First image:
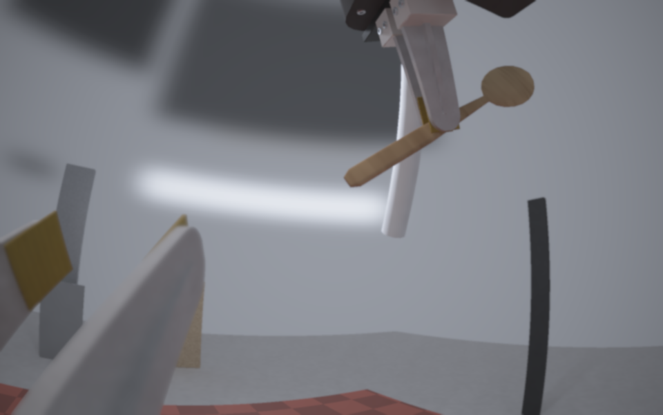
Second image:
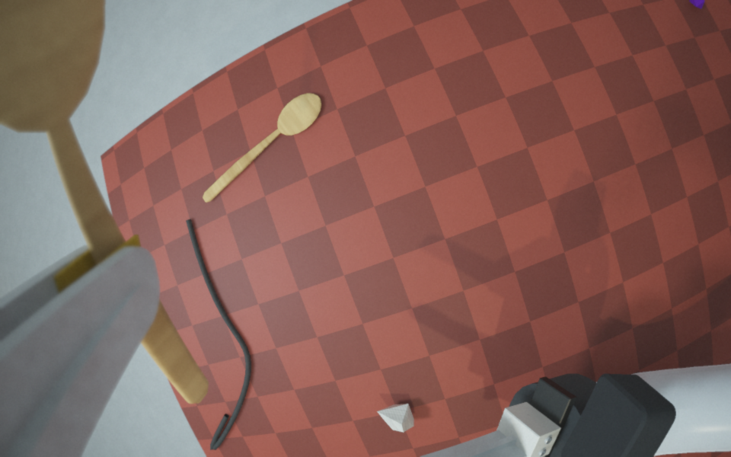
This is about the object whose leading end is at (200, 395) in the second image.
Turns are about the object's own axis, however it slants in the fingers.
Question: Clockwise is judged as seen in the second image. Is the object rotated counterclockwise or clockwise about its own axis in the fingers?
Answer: clockwise
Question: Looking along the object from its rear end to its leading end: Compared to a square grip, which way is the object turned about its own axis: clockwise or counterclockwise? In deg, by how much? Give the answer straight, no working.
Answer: 27 degrees clockwise
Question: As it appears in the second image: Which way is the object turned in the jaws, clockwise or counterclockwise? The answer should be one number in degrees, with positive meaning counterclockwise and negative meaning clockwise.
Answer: -27
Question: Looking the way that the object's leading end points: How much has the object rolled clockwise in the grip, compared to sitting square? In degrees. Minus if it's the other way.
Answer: +27
